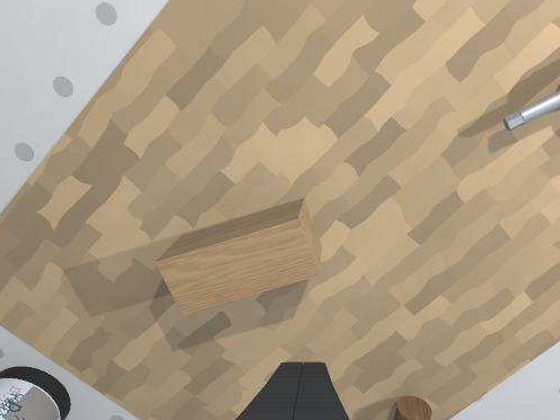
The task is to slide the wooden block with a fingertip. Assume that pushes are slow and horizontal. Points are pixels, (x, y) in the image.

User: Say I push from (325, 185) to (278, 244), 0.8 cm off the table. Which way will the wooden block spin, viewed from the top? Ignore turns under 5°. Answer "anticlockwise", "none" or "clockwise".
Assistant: clockwise
